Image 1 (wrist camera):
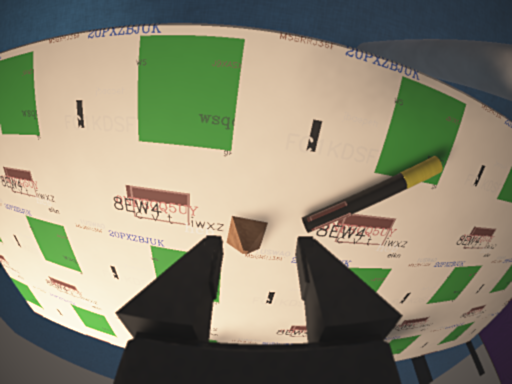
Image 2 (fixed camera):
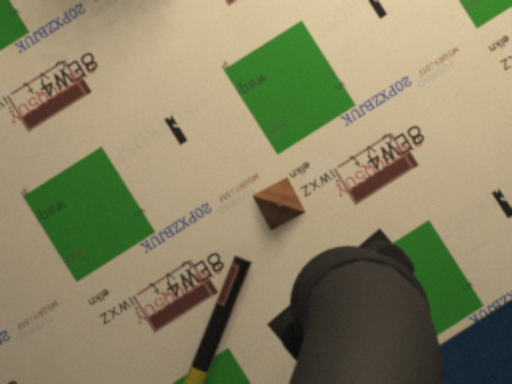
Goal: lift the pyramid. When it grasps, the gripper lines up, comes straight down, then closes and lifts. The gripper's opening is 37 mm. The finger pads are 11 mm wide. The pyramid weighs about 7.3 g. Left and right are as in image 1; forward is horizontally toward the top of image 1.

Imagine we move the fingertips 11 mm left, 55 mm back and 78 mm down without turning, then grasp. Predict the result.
It slips out of the fingers as they lift.

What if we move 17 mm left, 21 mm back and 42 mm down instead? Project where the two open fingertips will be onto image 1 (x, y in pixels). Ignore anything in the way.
(208, 227) and (261, 228)
